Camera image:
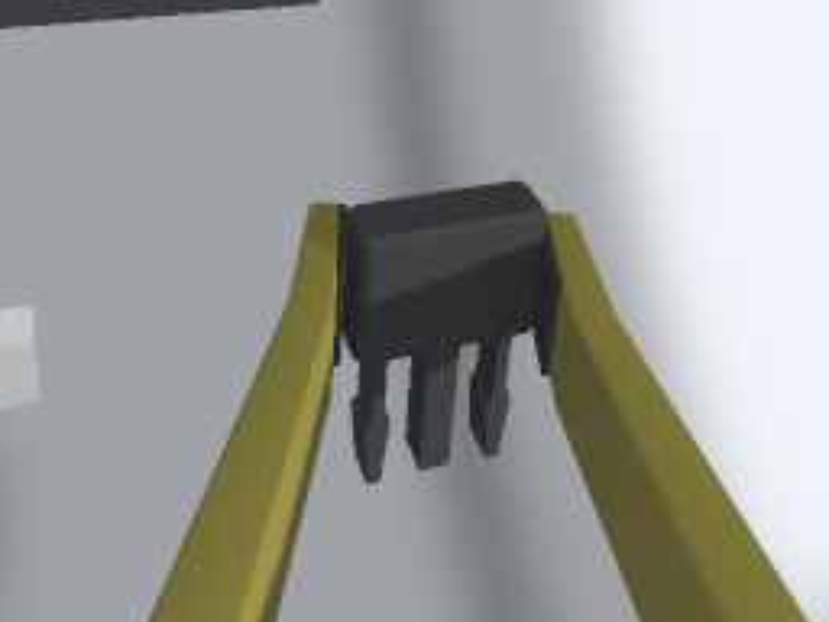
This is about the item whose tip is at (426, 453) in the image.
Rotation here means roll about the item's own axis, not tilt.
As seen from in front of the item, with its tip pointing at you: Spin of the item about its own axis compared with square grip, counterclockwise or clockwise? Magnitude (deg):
clockwise, 18°
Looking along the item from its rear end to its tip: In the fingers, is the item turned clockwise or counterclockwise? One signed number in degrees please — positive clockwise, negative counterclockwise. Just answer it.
-18
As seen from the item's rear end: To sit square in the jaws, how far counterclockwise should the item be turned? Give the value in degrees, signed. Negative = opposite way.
-18
